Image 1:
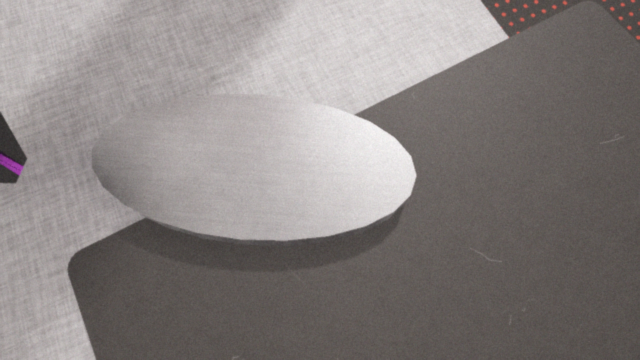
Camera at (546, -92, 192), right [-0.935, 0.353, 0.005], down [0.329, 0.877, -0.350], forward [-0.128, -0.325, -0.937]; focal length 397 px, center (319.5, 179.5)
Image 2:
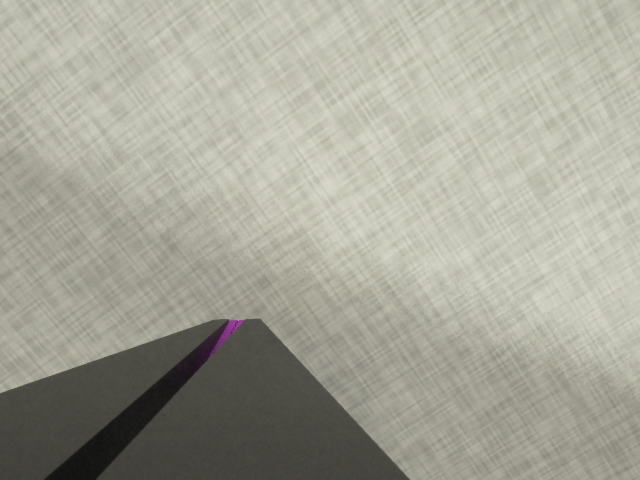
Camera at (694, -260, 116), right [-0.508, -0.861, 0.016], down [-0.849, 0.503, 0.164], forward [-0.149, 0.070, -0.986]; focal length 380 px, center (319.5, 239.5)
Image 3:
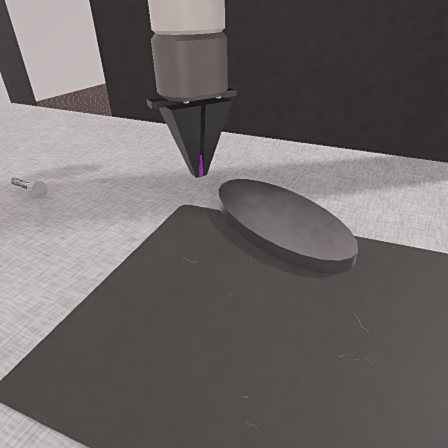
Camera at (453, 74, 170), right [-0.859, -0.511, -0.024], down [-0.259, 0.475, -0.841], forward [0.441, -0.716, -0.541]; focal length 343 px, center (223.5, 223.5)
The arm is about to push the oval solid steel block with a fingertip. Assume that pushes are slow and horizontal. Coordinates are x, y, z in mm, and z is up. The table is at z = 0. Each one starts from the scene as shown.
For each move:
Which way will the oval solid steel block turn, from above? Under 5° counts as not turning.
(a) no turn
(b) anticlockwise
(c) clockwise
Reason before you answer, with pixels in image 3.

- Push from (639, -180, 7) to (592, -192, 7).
Center of mass: (278, 217)
Path: (198, 192) to (245, 198)
Looking along the push, its line passes 27 mm left of the center of mass.
Pushing on the left turns it clockwise.
Answer: c

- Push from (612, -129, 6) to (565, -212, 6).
Center of mass: (278, 217)
Path: (191, 224) to (277, 196)
Looking along the push, its line passes 33 mm left of the center of mass.
Pushing on the left turns it clockwise.
Answer: c

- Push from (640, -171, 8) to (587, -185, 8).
Center of mass: (278, 217)
Path: (193, 195) to (245, 201)
Looking along the push, its line passes 20 mm left of the center of mass.
Pushing on the left turns it clockwise.
Answer: c

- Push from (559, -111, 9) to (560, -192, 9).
Center of mass: (278, 217)
Path: (233, 250) to (274, 204)
Looking along the push, its line passes 11 mm left of the center of mass.
Pushing on the left turns it clockwise.
Answer: c

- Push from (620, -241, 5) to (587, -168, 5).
Center of mass: (278, 217)
Path: (243, 176) to (237, 212)
Looking along the push, its line passes 37 mm right of the center of mass.
Pushing on the right turns it counterclockwise.
Answer: b
